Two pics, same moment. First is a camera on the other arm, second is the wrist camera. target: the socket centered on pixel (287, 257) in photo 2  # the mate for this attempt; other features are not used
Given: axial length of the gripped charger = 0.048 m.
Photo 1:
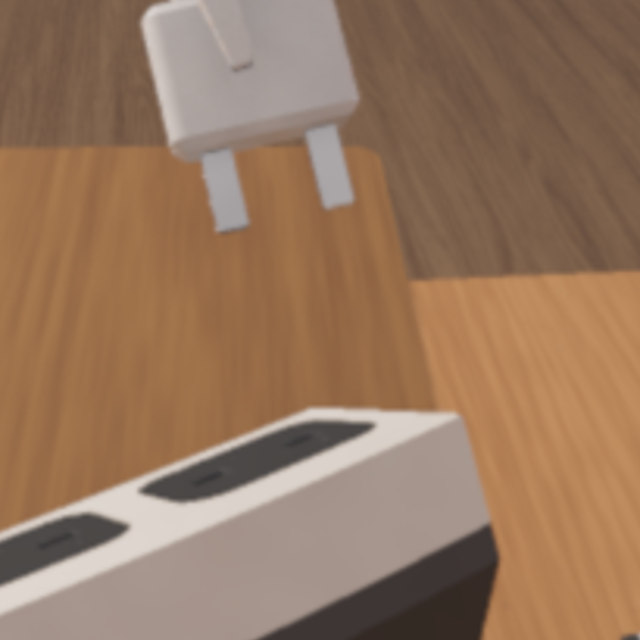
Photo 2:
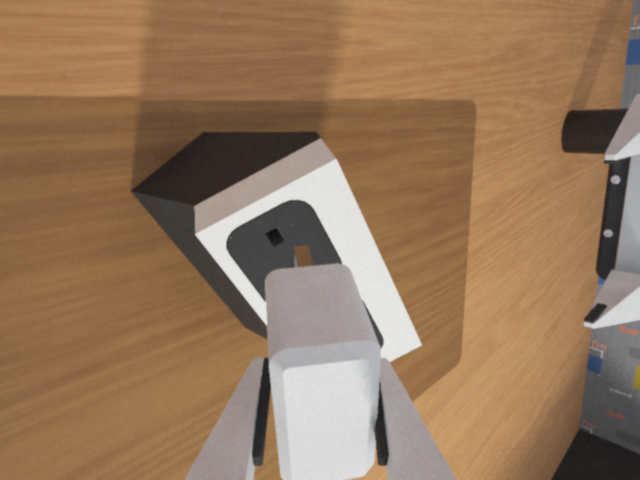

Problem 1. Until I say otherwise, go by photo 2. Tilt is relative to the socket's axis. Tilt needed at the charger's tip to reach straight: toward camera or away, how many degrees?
Toward, 5°
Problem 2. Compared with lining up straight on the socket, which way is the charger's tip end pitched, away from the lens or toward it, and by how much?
Away from the lens, 5°
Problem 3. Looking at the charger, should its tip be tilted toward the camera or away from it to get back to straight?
toward
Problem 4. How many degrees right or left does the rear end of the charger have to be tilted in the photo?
5° right.
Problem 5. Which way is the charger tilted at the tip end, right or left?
Right
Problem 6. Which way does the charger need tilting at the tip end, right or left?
Left
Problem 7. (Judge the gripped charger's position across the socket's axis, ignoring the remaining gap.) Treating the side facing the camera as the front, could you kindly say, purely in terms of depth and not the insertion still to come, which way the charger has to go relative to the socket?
Toward the back
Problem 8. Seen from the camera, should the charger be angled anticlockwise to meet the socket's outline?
Yes
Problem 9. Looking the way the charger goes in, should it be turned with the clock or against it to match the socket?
Against it
